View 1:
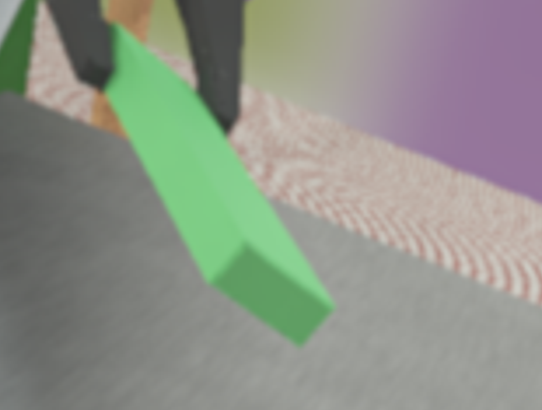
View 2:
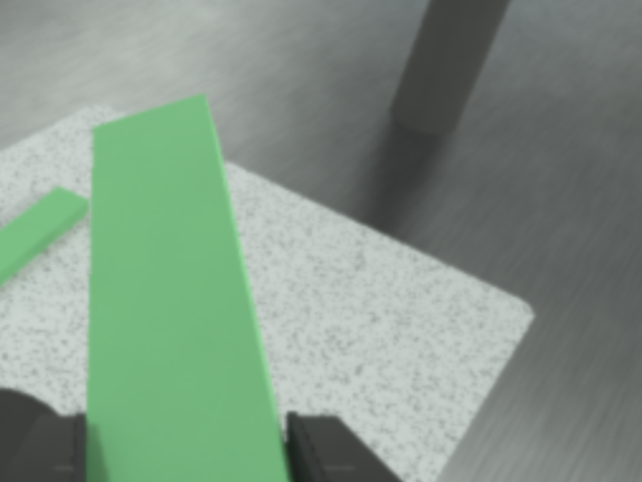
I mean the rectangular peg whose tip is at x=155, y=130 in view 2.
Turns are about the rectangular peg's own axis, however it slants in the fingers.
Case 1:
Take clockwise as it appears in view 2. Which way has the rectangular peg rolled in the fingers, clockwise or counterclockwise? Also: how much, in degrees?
17 degrees counterclockwise
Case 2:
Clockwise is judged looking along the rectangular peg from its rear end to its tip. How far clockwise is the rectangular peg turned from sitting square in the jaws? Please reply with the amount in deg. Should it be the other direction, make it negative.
-17
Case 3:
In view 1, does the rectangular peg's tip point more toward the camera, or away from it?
toward
